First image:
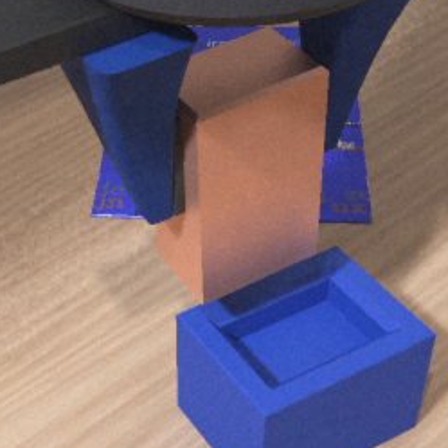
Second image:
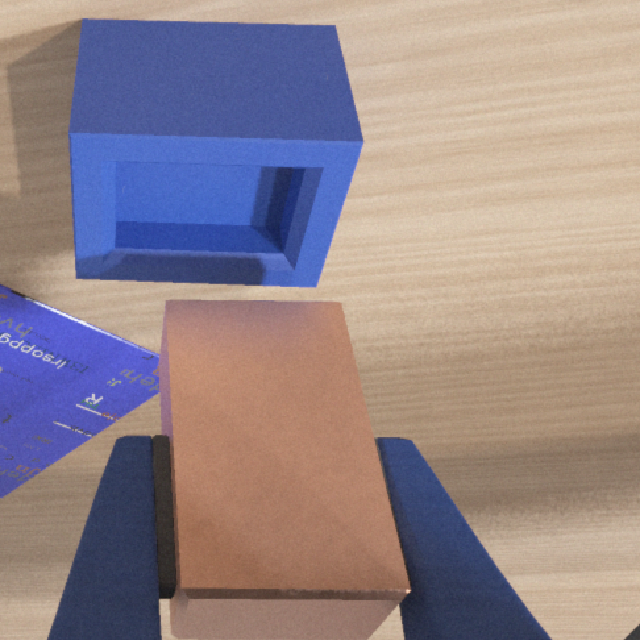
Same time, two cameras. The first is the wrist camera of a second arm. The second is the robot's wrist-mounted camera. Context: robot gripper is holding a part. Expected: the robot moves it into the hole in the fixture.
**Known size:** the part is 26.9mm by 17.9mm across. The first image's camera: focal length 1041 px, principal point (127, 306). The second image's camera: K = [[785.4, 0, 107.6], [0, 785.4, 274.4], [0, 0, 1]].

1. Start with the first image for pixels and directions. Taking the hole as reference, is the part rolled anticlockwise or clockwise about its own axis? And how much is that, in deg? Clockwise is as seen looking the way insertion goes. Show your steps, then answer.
Across its leading end, its midline runs from (184, 280) to (286, 234)
Matched to the hole, that would run from (184, 280) to (286, 233)
So it's rolled about 1° clockwise
Answer: 1° clockwise
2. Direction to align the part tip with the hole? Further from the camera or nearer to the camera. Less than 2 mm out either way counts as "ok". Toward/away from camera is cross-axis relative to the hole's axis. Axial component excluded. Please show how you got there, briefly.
The first image: leading end at (236, 256), hole at (303, 323)
The second image: leading end at (244, 331), hole at (204, 219)
Let g be the gap along the axis, d the offset away from the first image's camera, and s the offset to the right in the first image
s ≈ -14.6 mm
In the first image it looks 12.2 mm out along the axis: 0.71 g + 0.7 d + 0.03 s = 12.2
In the second image it looks 5.6 mm across the axis (right is positive): -0.7 d - 0.71 s = 5.6
Solving: g = 11.1 mm, d = 6.8 mm
Answer: Nearer
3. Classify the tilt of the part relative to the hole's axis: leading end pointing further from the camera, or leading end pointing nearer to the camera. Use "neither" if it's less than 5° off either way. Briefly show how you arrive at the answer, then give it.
Leading end at (236, 256)
30 mm back along its center line: (235, 138)
If it were straight, that would be at (240, 134)
The difference has a component of 3.4 px nearer to the camera
At about 3.11 px/mm, that's 3.4 / 3.11 = 1.1 mm
Its back end leans asin(1.1 / 30) = 2° that way, so its leading end points further from the camera
Answer: neither
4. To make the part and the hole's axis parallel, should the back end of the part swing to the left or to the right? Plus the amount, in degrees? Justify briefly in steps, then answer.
Leading end at (236, 256)
30 mm back along its center line: (235, 138)
If it were straight, that would be at (240, 134)
The difference has a component of 4.4 px to the left
At about 5.42 px/mm, that's 4.4 / 5.42 = 0.8 mm
Its back end leans asin(0.8 / 30) = 2° that way, so its leading end points to the right
Answer: 2° right
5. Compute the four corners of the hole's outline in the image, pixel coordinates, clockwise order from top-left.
(220, 320), (330, 272), (388, 325), (274, 379)
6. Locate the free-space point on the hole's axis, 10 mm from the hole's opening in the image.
(307, 287)
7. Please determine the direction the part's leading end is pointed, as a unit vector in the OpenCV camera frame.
[0.08, 0.70, 0.71]
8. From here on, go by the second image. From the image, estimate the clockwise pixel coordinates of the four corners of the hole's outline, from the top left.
(115, 170), (307, 177), (284, 262), (114, 256)
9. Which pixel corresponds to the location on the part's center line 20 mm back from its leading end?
(259, 441)
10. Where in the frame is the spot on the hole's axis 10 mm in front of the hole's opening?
(206, 267)
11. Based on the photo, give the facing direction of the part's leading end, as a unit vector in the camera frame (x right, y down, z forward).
[0.00, -0.76, 0.65]
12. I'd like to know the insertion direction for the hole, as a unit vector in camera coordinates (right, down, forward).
[0.05, -0.77, 0.64]
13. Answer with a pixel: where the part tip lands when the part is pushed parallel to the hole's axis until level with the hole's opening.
(240, 279)
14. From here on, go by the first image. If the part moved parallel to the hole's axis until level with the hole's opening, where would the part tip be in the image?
(235, 295)
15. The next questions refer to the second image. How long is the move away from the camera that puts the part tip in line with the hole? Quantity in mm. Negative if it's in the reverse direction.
-15.3
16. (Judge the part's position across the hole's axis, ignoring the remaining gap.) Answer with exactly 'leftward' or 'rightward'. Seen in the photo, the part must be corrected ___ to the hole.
leftward
